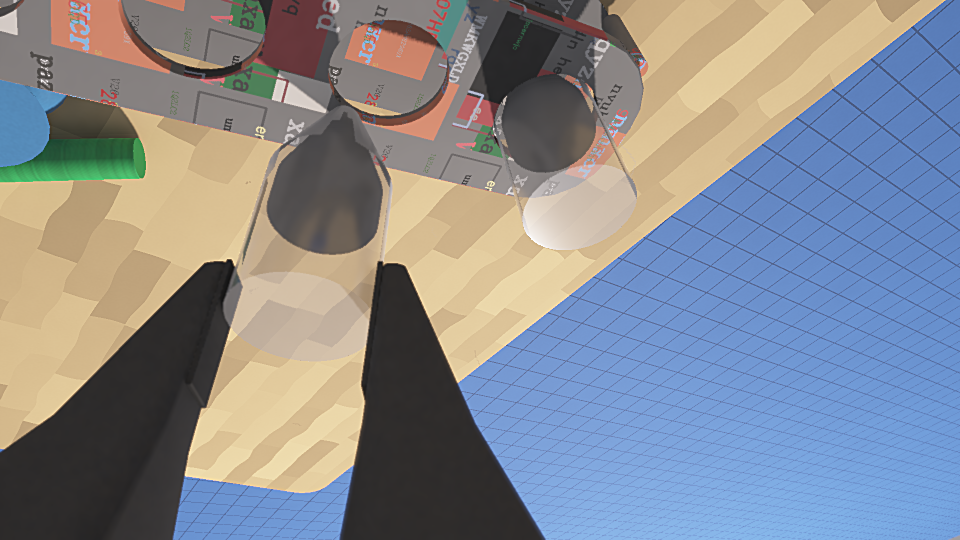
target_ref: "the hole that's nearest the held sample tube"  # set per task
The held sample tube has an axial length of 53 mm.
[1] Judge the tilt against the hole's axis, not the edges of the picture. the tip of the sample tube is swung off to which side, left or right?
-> right

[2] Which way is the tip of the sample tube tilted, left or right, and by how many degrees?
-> Right, 10 degrees

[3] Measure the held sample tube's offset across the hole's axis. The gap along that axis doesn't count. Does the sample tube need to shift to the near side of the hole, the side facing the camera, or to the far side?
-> near

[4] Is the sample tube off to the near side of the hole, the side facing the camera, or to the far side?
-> far

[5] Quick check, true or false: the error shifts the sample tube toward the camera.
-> False

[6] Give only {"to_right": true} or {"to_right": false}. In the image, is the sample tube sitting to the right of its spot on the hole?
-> {"to_right": false}
